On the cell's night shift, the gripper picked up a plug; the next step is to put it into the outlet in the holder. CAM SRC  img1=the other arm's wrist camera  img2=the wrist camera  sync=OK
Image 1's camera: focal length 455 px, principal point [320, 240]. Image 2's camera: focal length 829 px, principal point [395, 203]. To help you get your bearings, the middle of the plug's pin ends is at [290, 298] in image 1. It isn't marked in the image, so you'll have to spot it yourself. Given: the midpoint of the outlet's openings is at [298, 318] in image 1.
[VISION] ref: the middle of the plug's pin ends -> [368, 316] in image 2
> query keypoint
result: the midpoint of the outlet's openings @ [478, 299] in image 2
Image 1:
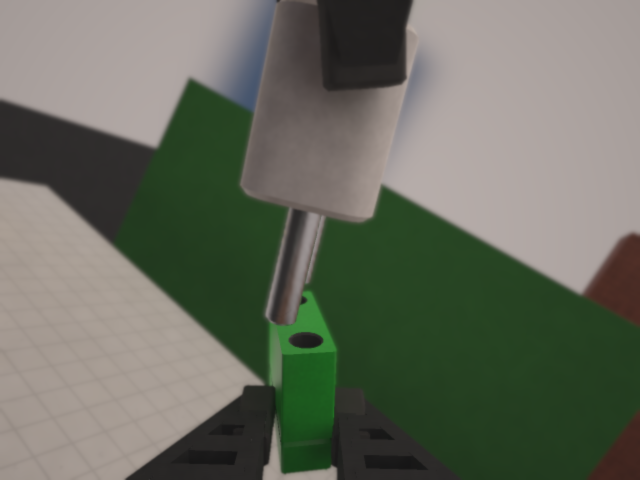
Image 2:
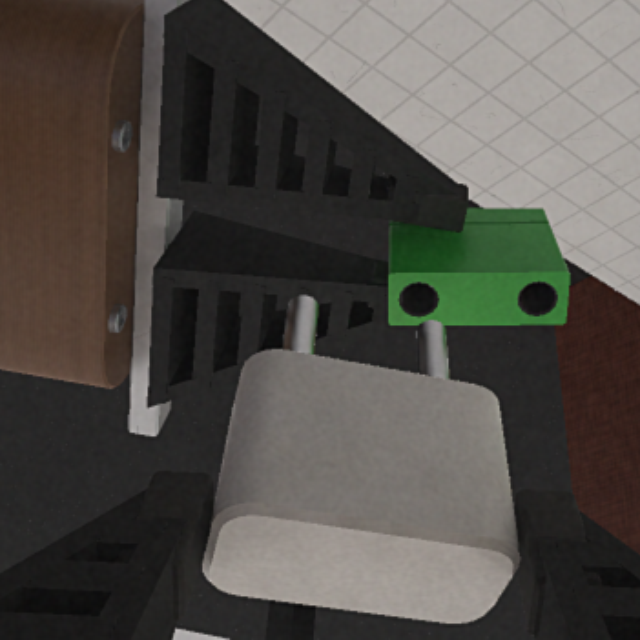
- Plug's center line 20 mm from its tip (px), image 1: [318, 175]
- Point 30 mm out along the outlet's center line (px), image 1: [302, 169]
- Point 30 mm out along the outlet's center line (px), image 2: [499, 420]
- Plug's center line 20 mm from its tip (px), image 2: [364, 426]
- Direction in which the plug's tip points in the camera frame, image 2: [-0.01, -0.58, 0.81]
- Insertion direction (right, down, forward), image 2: [0.00, -0.41, 0.91]
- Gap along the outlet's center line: 11.5 mm
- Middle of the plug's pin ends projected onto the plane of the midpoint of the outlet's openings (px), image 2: [370, 278]
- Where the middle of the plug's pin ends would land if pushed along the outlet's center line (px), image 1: [289, 363]
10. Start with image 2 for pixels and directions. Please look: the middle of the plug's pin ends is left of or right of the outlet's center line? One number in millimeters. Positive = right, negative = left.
-16.9
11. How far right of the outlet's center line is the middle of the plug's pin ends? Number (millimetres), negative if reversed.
-16.9
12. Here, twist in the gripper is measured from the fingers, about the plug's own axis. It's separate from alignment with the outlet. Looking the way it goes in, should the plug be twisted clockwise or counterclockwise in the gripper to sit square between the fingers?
It should be twisted counterclockwise in the gripper.
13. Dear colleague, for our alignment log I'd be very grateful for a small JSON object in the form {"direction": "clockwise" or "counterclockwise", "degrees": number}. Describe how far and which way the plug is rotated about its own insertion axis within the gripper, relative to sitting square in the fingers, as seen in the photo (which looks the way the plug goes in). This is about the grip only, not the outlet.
{"direction": "clockwise", "degrees": 12}
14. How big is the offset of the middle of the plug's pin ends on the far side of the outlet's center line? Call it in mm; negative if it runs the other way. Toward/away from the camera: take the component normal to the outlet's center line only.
-5.0
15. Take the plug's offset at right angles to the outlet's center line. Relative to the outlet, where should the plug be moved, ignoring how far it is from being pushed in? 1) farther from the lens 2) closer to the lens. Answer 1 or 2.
1
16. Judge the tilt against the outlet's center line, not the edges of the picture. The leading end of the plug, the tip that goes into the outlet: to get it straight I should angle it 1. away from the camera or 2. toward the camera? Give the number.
1
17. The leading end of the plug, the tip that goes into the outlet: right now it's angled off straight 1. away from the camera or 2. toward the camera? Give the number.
2
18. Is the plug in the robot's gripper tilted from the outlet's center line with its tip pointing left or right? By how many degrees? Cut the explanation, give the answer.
0°
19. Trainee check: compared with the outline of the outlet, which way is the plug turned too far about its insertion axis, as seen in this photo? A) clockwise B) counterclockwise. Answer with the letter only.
A
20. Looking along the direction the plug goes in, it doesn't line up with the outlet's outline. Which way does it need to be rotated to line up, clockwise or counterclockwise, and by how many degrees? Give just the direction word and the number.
counterclockwise 16
